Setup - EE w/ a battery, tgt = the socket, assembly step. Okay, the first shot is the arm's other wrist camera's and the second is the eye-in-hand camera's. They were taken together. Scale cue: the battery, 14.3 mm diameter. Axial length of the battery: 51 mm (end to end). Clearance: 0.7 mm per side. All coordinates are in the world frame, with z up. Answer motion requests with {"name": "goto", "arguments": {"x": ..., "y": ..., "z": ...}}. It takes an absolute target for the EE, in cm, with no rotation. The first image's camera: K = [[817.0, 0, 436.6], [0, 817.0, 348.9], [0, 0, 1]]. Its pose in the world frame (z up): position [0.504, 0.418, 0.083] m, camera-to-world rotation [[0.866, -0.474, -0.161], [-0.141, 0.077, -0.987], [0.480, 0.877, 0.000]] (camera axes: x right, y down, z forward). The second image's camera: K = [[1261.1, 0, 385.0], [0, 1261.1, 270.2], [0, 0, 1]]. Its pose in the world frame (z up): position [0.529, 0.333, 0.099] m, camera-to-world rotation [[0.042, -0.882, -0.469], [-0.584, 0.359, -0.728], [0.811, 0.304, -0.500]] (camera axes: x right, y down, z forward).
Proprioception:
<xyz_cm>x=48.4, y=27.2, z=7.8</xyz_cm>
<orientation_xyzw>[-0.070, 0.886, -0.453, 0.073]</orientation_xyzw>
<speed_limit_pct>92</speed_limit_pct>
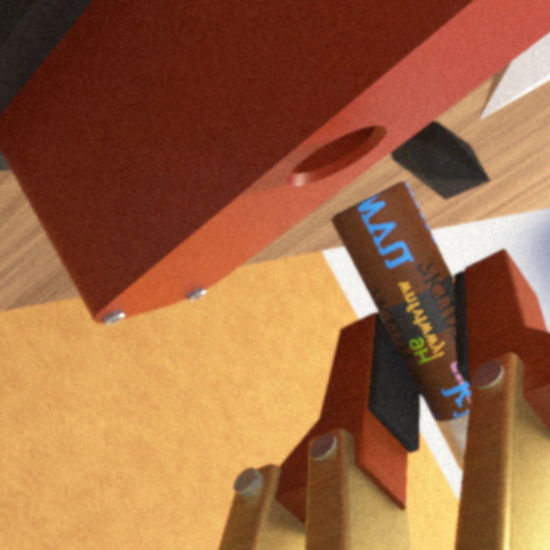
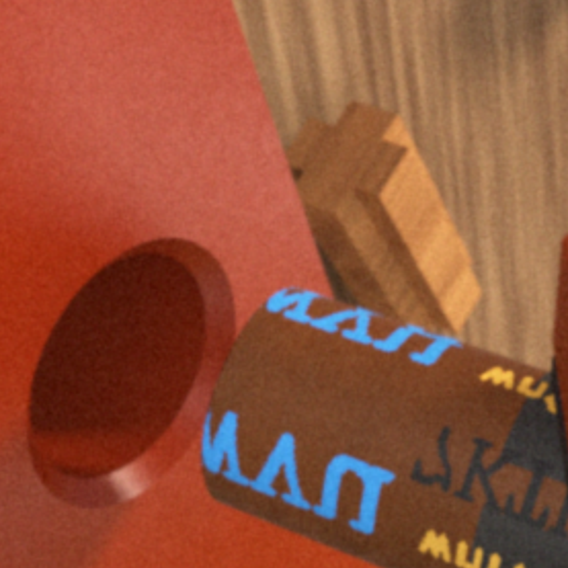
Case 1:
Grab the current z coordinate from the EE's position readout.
7.8
